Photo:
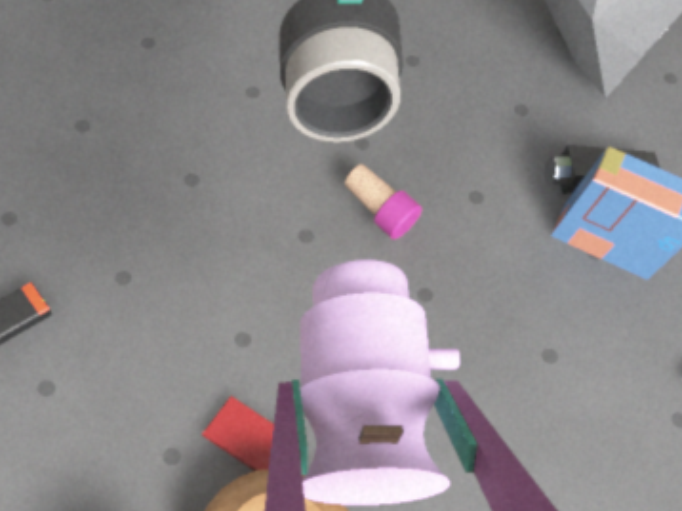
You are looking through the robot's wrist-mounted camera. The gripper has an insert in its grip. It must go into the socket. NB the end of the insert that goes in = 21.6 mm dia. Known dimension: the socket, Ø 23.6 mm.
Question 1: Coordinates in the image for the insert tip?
(359, 283)

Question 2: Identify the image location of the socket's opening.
(342, 105)

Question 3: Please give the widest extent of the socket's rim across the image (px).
91

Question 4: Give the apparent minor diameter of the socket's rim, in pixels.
63

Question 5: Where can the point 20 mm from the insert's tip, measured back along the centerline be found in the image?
(364, 363)

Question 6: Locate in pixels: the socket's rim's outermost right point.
(388, 99)

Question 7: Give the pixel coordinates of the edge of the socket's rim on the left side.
(298, 110)

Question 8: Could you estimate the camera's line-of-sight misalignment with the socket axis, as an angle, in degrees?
49

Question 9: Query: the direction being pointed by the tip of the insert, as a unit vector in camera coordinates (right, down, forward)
[-0.01, -0.94, 0.34]

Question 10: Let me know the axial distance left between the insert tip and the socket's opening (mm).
55.8

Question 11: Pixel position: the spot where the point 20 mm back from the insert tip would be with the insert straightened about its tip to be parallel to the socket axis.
(364, 363)

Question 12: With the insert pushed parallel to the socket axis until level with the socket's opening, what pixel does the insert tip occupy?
(347, 88)

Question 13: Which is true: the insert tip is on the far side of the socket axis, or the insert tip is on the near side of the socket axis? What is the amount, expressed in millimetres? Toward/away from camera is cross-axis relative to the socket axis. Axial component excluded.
5.9 mm to the near side

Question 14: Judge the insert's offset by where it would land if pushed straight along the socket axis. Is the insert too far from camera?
No
